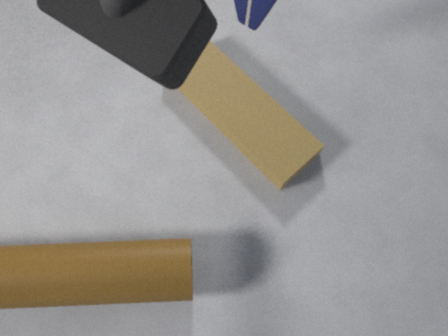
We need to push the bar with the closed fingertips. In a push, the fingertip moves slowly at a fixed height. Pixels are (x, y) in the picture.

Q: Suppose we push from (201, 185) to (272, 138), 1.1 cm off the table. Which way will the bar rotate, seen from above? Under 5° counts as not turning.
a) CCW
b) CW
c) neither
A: a
